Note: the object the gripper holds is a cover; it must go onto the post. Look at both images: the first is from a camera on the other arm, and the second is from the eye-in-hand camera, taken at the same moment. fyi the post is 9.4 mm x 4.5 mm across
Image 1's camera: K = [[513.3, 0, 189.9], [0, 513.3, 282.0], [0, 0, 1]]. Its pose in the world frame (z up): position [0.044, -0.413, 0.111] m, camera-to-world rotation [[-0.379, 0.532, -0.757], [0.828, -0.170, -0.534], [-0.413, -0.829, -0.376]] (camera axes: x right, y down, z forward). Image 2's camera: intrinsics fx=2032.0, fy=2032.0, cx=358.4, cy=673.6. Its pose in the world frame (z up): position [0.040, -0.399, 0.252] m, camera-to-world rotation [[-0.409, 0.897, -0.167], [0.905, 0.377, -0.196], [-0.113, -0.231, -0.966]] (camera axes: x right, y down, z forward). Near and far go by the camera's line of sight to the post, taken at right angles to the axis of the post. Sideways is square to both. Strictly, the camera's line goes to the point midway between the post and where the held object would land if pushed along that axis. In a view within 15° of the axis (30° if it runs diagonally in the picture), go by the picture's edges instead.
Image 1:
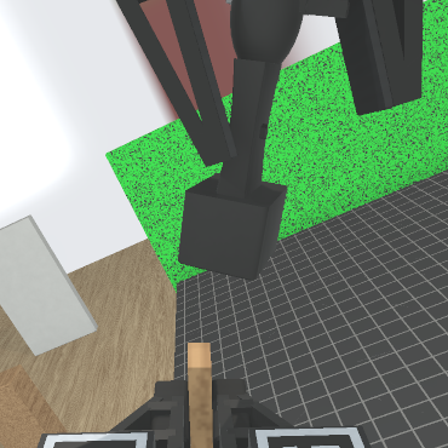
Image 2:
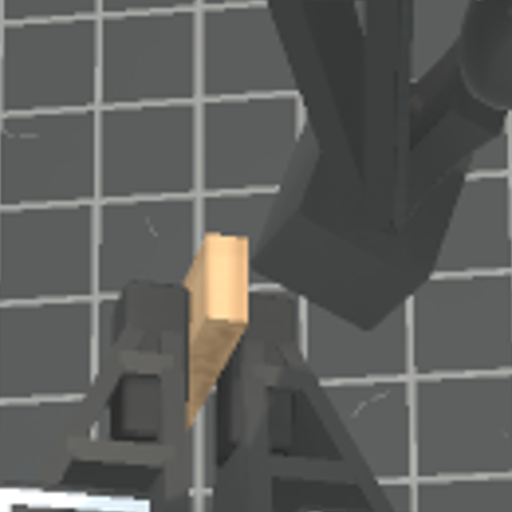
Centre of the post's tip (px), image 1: (199, 354)
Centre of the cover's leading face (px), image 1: (229, 255)
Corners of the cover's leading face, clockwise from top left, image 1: (175, 263), (209, 233), (276, 248), (254, 282)
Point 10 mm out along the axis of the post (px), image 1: (197, 308)
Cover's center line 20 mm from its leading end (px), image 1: (247, 137)
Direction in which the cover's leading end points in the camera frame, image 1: [-0.11, 0.91, 0.40]
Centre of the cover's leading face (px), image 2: (339, 224)
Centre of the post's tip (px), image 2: (227, 277)
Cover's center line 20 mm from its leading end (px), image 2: (434, 124)
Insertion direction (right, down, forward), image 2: [-0.28, 0.25, 0.93]
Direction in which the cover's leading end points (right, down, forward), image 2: [-0.41, 0.22, 0.88]
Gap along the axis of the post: 22.1 mm
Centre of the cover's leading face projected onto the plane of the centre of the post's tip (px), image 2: (281, 321)
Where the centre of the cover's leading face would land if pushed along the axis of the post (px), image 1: (229, 365)

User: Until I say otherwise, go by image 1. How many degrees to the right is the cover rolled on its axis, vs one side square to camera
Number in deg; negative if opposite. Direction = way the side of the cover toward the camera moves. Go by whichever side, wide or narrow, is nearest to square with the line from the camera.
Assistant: -12

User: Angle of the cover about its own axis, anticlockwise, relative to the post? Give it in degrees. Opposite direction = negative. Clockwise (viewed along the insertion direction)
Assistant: -19

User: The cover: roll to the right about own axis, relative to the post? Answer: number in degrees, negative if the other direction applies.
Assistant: -19

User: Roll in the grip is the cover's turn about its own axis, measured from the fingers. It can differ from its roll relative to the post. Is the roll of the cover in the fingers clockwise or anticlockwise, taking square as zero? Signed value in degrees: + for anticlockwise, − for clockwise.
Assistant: -19

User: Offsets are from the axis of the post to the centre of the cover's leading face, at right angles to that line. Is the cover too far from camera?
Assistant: No

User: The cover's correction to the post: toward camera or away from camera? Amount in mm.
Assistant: Away from camera, 4.0 mm.

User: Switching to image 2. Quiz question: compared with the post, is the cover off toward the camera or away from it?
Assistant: Toward it
